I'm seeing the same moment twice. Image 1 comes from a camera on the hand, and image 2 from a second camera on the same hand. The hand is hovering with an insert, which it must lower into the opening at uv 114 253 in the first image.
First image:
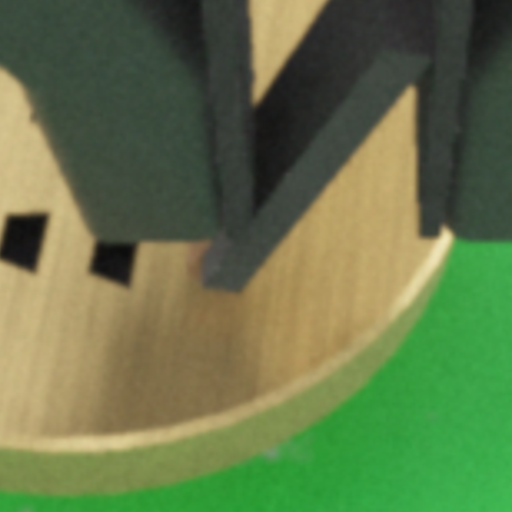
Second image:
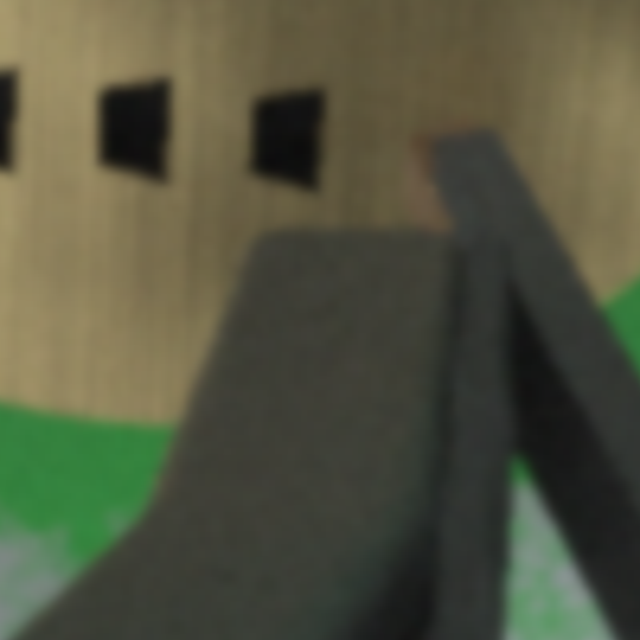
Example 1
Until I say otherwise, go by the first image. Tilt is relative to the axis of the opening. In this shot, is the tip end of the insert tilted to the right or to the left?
It's tilted to the left.
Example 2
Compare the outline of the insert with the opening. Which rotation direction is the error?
Counterclockwise
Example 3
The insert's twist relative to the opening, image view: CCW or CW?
CCW
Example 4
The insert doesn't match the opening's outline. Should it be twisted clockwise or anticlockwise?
clockwise
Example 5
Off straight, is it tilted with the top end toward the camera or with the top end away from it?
Top toward
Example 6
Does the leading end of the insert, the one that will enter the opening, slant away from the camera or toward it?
away
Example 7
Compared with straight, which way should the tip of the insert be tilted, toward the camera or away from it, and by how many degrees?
Toward the camera, 6°
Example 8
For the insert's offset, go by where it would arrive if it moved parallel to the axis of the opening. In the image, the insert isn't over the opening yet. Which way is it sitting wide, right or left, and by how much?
Right, 7.2 mm
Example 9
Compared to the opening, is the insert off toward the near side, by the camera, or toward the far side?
Toward the near side, 1.1 mm.
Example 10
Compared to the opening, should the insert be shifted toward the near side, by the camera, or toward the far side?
Toward the far side, 1.1 mm.
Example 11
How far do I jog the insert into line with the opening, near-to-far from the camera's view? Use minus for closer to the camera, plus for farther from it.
+1.1 mm
